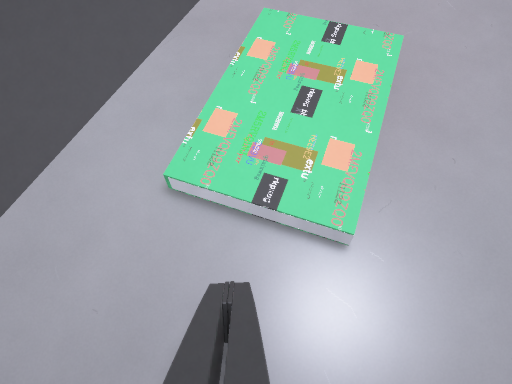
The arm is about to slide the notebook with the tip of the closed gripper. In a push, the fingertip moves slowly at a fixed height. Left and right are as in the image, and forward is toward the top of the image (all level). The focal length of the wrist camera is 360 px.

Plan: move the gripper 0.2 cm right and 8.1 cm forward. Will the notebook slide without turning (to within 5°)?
No.

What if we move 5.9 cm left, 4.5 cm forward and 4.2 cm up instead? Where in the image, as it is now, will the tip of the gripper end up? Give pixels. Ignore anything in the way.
(47, 129)

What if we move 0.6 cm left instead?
(215, 299)

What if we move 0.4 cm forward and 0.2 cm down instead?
(231, 291)
